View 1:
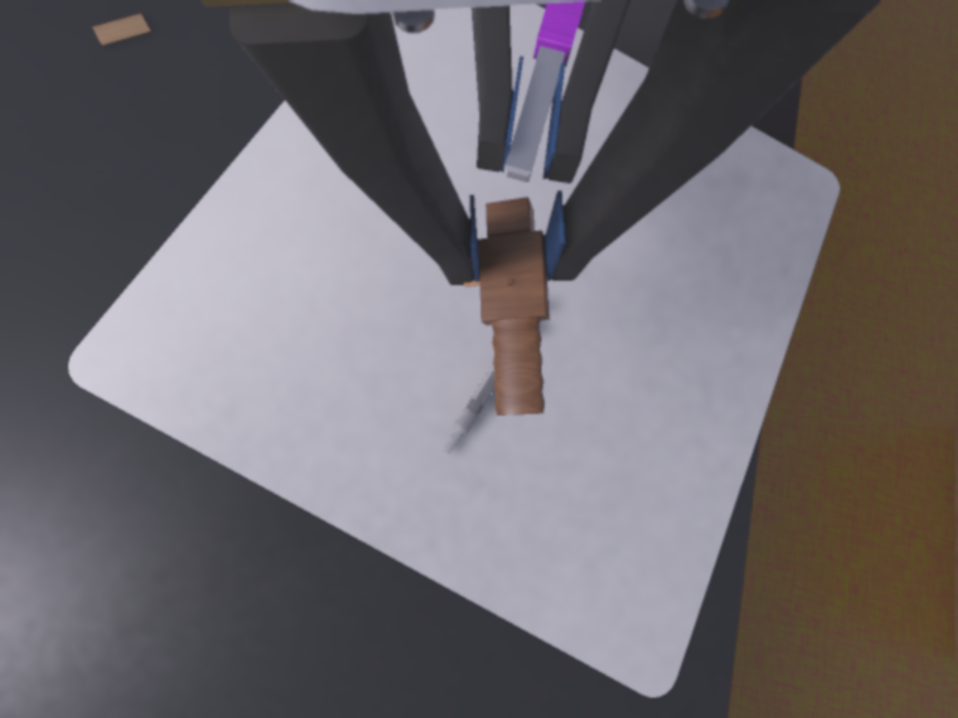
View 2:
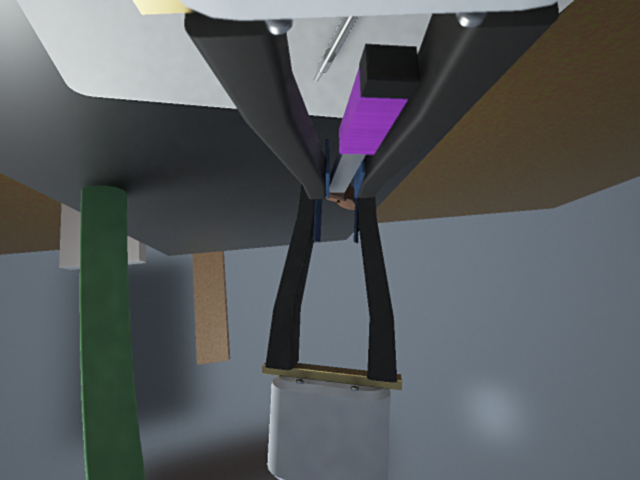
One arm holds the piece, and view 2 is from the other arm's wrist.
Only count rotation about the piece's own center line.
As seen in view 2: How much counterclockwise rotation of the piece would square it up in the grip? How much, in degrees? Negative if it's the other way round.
14

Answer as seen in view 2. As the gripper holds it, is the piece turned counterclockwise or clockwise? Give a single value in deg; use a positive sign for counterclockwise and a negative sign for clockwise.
-14

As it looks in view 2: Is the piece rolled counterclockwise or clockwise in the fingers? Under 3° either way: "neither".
Clockwise

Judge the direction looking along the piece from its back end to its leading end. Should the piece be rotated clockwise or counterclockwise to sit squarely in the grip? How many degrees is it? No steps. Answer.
14° clockwise
